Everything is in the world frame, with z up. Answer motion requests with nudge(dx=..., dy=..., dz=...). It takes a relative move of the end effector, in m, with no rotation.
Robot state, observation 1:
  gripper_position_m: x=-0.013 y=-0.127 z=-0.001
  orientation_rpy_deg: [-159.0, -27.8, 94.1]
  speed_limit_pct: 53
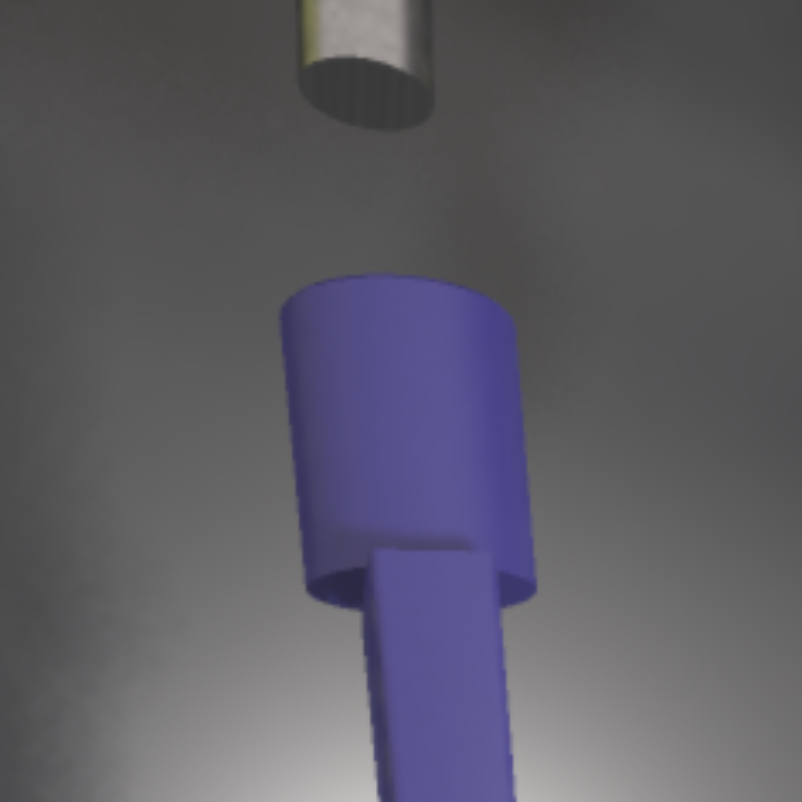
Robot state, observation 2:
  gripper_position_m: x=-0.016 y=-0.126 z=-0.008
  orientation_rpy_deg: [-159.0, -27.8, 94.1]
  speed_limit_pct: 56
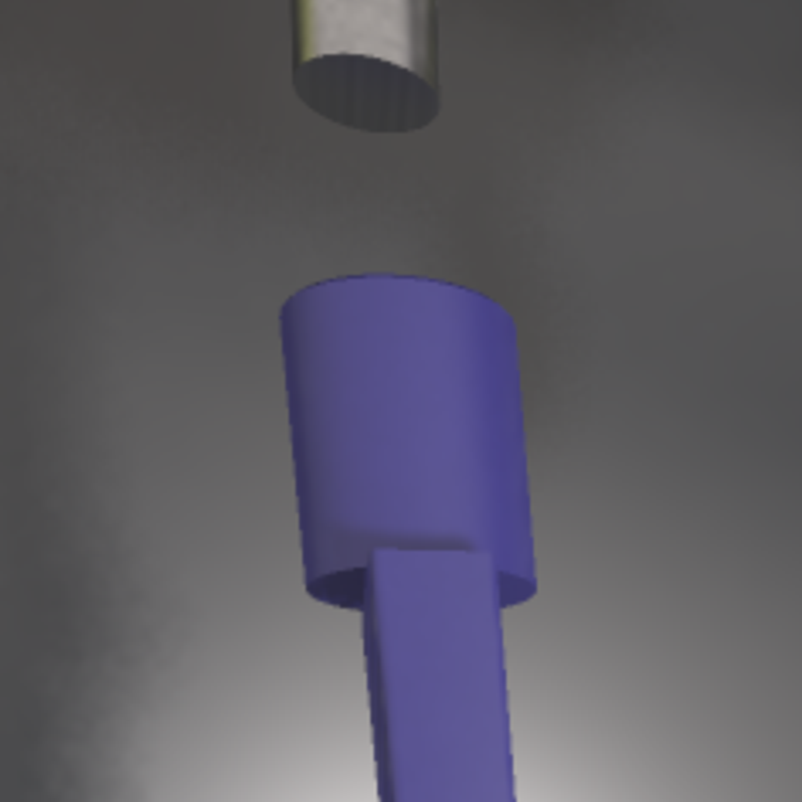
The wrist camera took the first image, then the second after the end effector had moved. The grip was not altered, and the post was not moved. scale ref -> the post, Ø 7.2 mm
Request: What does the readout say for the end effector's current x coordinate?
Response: -0.016 m
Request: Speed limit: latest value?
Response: 56%
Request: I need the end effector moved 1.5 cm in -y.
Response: nudge(dx=0.000, dy=-0.015, dz=0.000)
